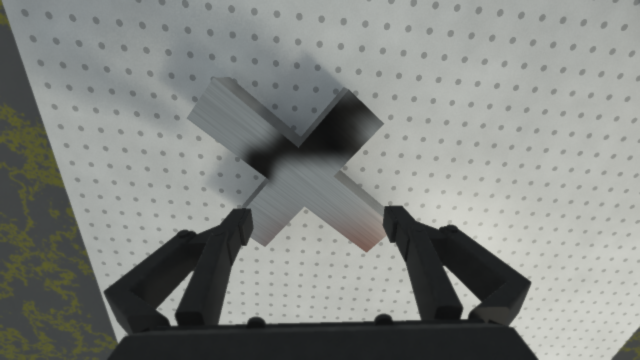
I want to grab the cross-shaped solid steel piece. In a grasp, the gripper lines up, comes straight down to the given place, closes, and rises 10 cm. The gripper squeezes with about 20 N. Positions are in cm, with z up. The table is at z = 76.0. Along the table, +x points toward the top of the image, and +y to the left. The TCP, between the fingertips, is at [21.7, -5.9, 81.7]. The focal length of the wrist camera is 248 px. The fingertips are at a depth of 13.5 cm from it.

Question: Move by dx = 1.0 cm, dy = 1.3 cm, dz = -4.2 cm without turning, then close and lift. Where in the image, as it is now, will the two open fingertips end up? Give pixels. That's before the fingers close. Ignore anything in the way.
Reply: [246, 172] and [350, 171]

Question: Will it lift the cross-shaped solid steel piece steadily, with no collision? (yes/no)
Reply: yes
